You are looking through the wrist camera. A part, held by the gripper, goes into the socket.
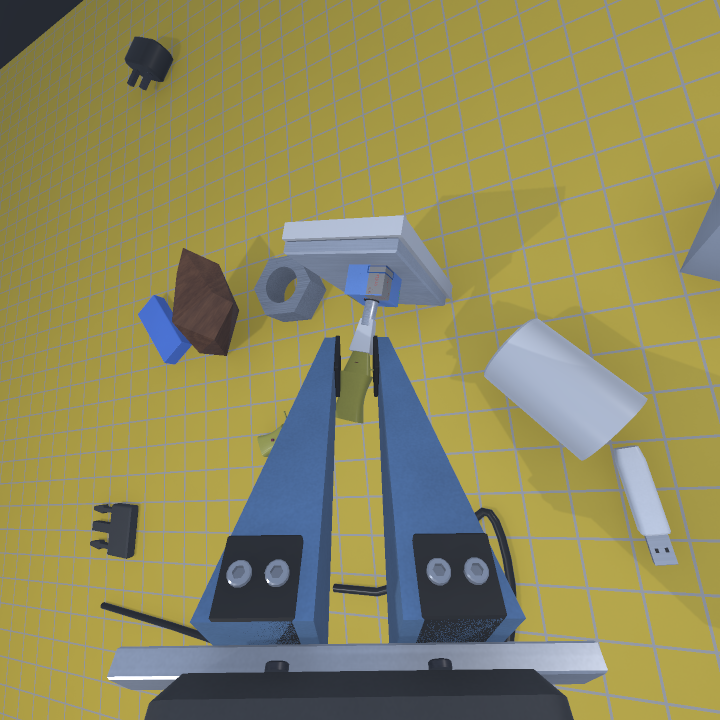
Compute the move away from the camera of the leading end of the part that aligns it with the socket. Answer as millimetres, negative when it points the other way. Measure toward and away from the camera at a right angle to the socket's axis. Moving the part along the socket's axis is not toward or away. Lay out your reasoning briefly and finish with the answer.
Tip at [372, 301], socket at [371, 300]
Gap along the axis ≈ 1.0 mm
Pushed straight in, it lands at [372, 299]
Its miss has a component of 1.1 px closer to the camera
Scale that way ≈ 0.53 px/mm
Offset = 1.1 / 0.53 = 2.1 mm
Answer: 2.1
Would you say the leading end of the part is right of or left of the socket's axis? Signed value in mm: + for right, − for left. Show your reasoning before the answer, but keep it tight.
Tip at [372, 301], socket at [371, 300]
Gap along the axis ≈ 1.0 mm
Pushed straight in, it lands at [372, 299]
Its miss has a component of 0.6 px right
Scale that way ≈ 2.22 px/mm
Offset = 0.6 / 2.22 = 0.3 mm
Answer: 0.3
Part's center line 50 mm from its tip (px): [348, 412]
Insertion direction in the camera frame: [0.16, -0.98, 0.10]
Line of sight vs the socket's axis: 77 degrees
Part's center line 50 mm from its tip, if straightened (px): [354, 413]
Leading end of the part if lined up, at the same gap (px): [371, 302]
